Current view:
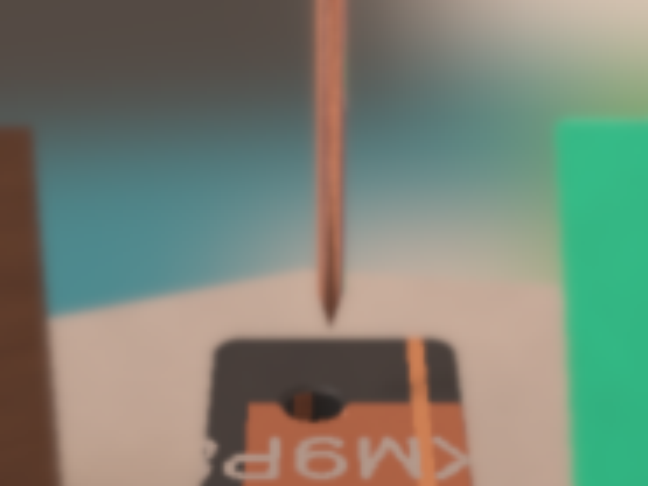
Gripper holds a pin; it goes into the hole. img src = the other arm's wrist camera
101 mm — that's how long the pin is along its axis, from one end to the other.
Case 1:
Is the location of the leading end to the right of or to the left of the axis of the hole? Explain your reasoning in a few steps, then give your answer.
Leading end at (330, 327), hole at (313, 402)
Gap along the axis ≈ 5.9 mm
Pushed straight in, it lands at (329, 396)
Its miss has a component of 16.3 px to the right
Scale that way ≈ 13.46 px/mm
Offset = 16.3 / 13.46 = 1.2 mm
Answer: right
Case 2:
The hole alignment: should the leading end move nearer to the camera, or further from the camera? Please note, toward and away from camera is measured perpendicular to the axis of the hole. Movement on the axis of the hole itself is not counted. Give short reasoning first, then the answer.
Leading end at (330, 327), hole at (313, 402)
Gap along the axis ≈ 5.9 mm
Pushed straight in, it lands at (329, 396)
Its miss has a component of 6.7 px further from the camera
Scale that way ≈ 7.09 px/mm
Offset = 6.7 / 7.09 = 0.9 mm
Answer: nearer
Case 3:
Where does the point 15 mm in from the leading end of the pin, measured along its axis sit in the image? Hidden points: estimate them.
(331, 140)
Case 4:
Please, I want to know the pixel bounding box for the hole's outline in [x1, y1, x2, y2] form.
[283, 387, 343, 418]
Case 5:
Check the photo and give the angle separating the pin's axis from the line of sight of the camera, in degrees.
60
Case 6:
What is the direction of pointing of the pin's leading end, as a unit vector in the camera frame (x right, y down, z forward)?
[-0.02, 0.88, 0.48]
